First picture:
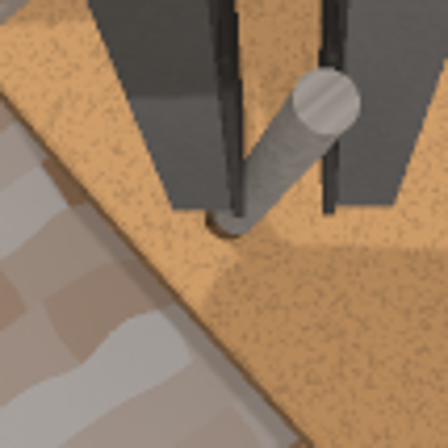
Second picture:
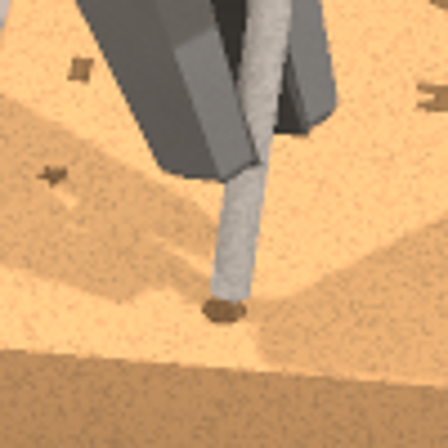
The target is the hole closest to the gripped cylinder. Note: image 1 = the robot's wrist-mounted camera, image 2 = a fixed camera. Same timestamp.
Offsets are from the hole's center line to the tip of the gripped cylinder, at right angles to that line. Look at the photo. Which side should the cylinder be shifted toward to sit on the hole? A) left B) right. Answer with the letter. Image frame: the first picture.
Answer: A
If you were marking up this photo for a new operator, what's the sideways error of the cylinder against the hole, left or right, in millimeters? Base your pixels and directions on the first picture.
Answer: Right, 1 mm
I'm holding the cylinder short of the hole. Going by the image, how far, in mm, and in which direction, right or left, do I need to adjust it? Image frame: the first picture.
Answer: 1 mm, left
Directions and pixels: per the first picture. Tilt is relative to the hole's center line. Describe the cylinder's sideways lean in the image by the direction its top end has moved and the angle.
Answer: Right, 7°
